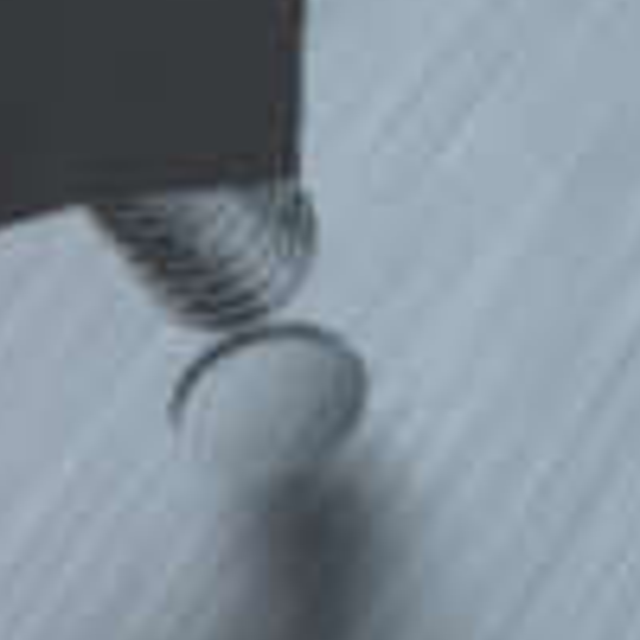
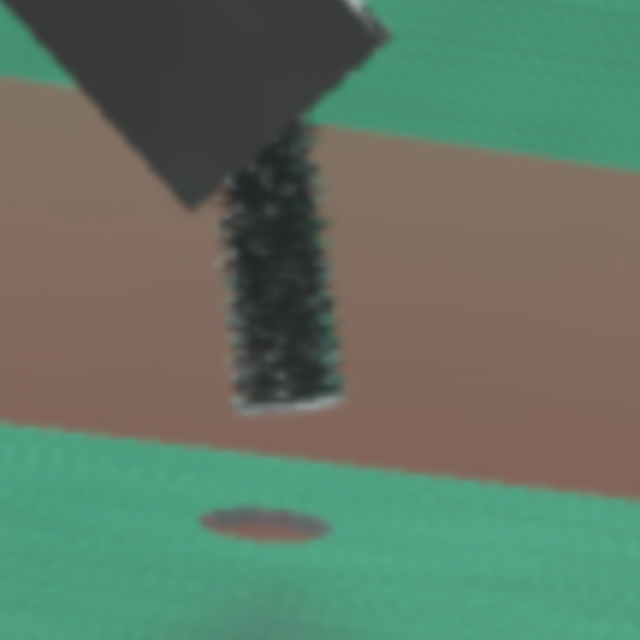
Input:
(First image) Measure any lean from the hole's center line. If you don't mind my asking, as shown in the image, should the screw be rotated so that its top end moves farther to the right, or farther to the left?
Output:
Its top end should move 11° farther to the right.
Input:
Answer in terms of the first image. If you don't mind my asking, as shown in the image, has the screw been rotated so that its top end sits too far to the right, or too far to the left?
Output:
Its top end sits 11° too far to the left.
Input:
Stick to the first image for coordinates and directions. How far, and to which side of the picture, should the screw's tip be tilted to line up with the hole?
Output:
11° to the left
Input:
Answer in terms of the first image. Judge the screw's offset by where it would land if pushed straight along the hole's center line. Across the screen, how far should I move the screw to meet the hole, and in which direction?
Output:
0.8 mm to the left
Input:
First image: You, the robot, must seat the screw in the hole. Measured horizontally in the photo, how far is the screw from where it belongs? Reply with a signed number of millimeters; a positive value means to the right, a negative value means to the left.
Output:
+0.8 mm
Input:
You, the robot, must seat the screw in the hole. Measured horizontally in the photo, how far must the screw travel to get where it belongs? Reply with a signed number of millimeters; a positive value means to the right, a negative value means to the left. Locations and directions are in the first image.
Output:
-0.8 mm
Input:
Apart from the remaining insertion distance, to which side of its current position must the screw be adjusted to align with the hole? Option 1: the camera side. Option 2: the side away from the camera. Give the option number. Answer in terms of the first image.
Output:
1
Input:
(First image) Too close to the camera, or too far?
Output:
Too far.
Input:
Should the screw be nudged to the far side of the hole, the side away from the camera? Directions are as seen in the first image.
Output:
No
